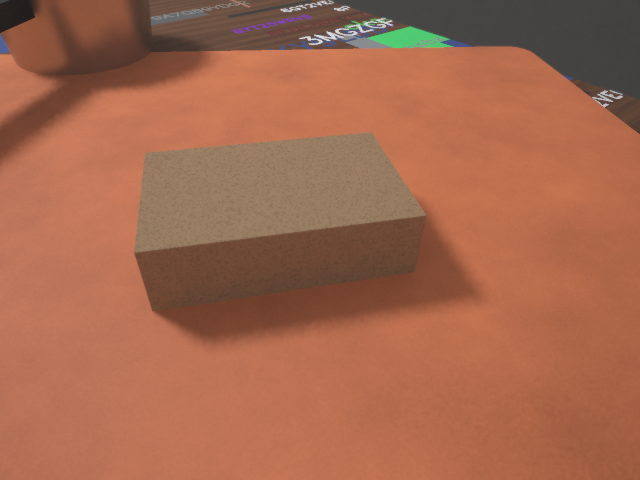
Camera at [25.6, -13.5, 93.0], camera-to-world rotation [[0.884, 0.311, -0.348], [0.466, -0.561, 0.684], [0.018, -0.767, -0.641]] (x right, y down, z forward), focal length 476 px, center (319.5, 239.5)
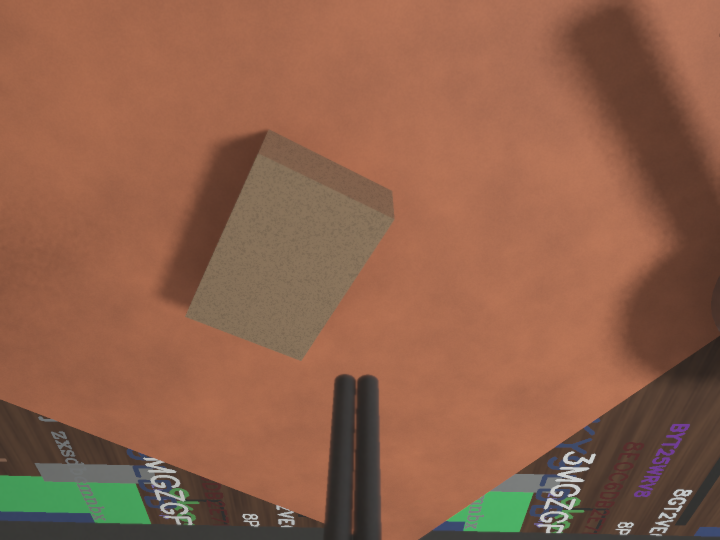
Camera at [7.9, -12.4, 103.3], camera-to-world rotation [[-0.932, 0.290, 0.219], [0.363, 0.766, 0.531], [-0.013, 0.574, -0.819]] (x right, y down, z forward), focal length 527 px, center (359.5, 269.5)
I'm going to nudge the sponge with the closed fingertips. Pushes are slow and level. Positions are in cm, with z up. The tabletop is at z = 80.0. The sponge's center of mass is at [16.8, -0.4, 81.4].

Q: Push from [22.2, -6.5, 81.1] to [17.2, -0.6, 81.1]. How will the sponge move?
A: It slides along with almost no turn.
